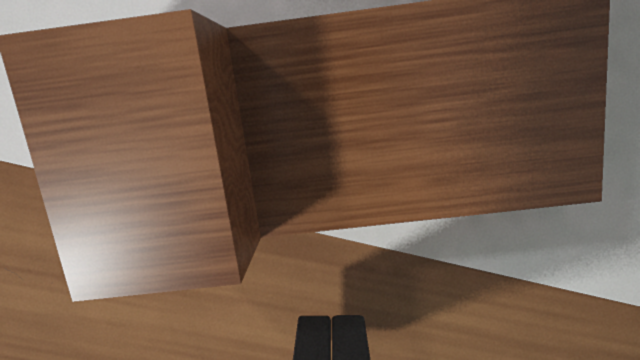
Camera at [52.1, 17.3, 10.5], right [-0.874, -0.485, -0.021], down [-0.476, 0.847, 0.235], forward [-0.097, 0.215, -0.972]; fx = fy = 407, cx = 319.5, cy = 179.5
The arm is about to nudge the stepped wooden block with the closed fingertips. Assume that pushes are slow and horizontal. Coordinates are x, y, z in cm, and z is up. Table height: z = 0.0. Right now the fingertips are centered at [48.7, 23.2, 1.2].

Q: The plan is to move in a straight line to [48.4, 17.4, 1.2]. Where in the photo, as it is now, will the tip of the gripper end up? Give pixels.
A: [465, 163]

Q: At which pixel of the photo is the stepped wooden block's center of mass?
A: [302, 130]

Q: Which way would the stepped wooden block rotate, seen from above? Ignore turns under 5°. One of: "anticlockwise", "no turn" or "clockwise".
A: anticlockwise
